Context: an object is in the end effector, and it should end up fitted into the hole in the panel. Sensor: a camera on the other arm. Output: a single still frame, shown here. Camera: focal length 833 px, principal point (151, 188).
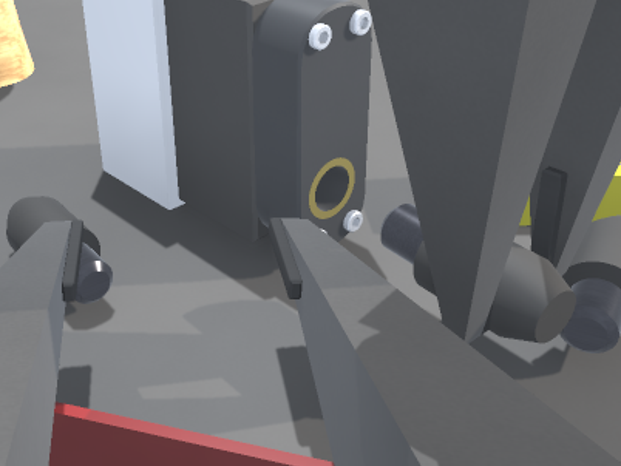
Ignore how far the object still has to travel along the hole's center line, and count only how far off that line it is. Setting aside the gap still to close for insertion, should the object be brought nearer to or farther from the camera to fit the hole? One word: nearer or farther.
farther
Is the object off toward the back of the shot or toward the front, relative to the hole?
Toward the front
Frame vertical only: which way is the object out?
Toward the bottom
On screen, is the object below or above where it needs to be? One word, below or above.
below
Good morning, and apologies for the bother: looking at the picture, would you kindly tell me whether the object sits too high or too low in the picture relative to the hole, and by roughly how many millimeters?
Too low, by 1 mm
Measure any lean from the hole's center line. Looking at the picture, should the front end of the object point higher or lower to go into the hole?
lower
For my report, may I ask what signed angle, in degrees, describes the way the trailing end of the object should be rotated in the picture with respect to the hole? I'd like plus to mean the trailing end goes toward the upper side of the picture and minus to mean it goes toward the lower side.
+4°
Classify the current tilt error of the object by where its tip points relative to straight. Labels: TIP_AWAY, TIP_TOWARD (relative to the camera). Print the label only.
TIP_AWAY
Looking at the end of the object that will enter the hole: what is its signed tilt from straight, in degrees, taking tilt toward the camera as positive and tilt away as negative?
-3°
